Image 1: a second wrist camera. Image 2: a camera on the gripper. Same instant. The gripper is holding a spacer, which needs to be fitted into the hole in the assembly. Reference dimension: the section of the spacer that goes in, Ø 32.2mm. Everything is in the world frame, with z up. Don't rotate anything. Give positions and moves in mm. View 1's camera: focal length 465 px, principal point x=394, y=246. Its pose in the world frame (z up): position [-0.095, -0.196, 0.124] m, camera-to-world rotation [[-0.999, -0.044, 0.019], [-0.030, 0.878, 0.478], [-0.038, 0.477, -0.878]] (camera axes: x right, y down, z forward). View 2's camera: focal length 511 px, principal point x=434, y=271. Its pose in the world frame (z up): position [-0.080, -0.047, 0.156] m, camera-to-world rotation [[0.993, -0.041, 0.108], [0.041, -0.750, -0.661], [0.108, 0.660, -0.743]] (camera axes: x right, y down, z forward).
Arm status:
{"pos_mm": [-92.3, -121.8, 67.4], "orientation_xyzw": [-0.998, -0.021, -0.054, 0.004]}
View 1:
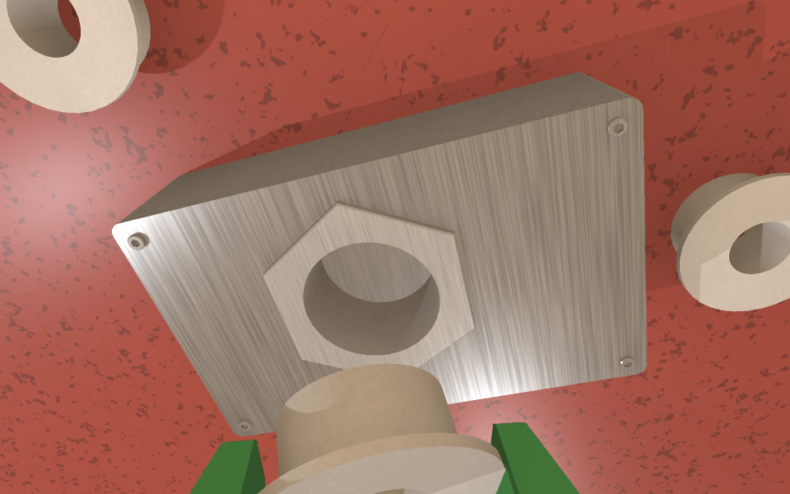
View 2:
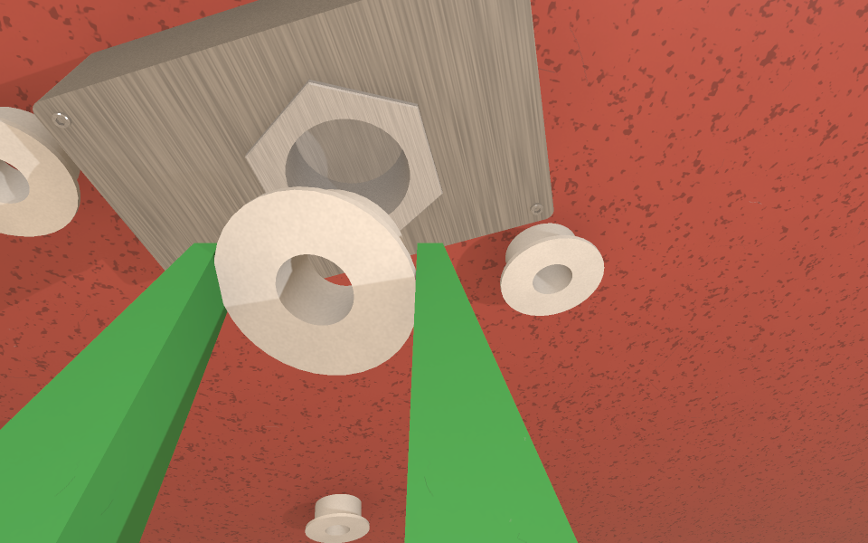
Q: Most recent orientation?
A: [-0.998, -0.021, -0.054, 0.004]

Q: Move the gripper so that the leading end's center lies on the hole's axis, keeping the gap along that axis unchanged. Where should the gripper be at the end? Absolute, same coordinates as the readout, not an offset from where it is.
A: [-91.0, -122.2, 67.4]

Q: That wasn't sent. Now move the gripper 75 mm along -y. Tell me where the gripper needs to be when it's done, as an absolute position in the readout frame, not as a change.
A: [-92.3, -196.8, 67.4]
